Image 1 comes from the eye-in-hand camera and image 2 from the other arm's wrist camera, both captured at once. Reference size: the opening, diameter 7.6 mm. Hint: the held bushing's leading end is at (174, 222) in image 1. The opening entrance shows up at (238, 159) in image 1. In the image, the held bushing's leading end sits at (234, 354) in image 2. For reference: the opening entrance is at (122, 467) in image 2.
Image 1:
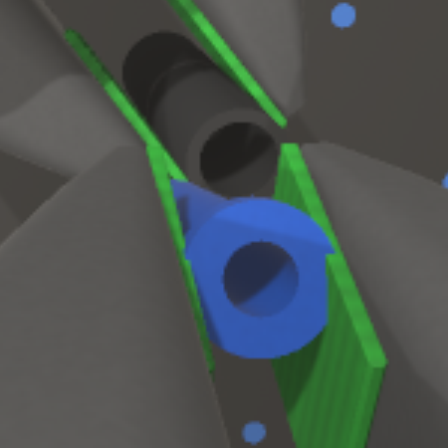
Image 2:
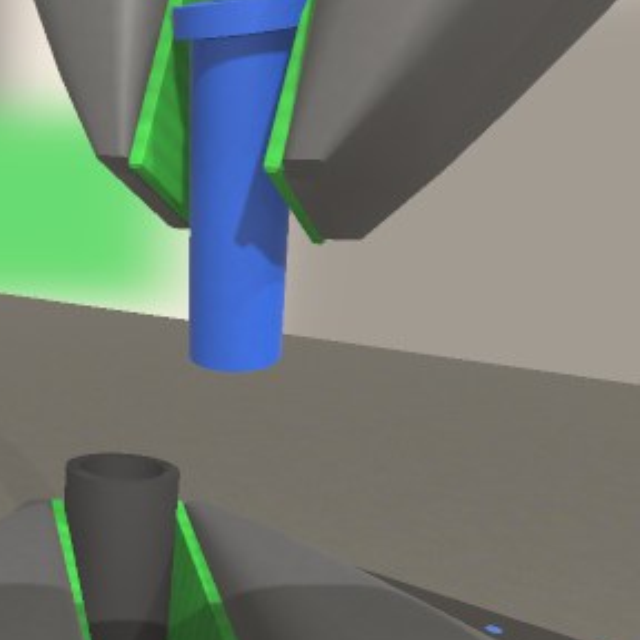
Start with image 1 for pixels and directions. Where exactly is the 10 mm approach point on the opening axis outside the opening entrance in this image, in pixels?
(272, 198)
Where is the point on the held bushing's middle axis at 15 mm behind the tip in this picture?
(215, 249)
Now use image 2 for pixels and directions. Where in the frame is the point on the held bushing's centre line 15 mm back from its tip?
(240, 170)
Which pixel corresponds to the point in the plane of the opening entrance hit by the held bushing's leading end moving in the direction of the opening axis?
(223, 481)
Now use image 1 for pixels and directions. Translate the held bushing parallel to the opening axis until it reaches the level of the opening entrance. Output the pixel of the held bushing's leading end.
(147, 176)
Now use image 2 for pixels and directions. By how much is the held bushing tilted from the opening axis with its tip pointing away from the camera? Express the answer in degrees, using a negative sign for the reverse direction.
15
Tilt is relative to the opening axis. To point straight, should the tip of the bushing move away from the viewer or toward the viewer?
toward
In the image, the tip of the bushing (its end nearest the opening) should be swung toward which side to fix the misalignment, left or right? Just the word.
left
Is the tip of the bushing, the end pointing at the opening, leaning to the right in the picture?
Yes
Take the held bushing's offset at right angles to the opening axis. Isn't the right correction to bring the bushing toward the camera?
No
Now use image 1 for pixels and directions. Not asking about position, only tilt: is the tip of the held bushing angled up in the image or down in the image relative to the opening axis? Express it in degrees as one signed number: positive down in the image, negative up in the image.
15
